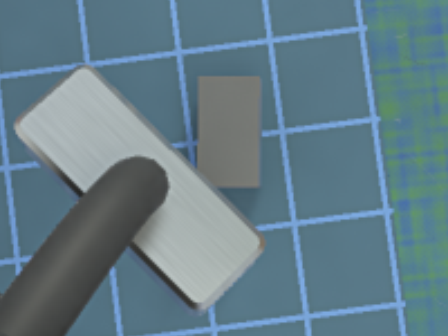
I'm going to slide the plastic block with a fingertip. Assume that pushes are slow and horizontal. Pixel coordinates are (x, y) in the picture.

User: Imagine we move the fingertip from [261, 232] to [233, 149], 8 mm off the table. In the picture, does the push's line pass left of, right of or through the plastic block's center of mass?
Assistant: Through it

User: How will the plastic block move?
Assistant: It slides along with almost no turn.
